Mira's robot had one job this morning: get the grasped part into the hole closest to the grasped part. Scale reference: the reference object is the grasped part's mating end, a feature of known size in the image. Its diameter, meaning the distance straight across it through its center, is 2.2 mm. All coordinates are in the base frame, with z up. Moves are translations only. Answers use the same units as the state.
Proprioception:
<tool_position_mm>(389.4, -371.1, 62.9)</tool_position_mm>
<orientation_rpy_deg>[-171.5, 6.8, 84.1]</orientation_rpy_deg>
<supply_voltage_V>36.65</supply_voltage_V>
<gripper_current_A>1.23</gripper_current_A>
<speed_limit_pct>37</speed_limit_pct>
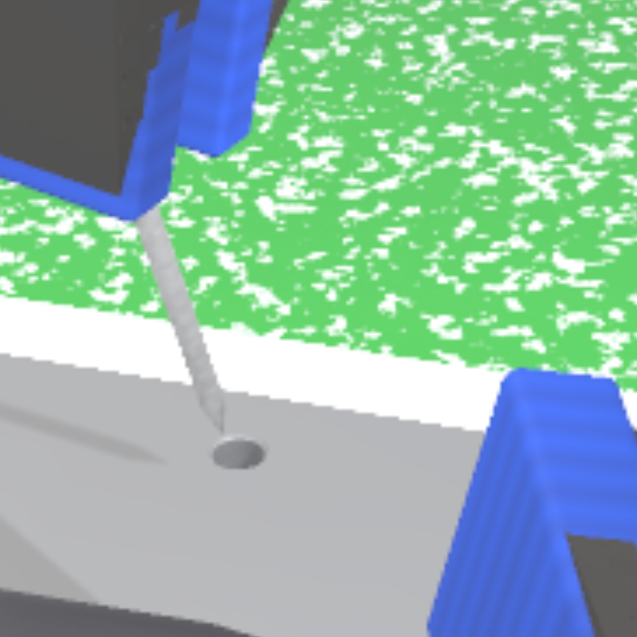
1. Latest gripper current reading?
1.23 A
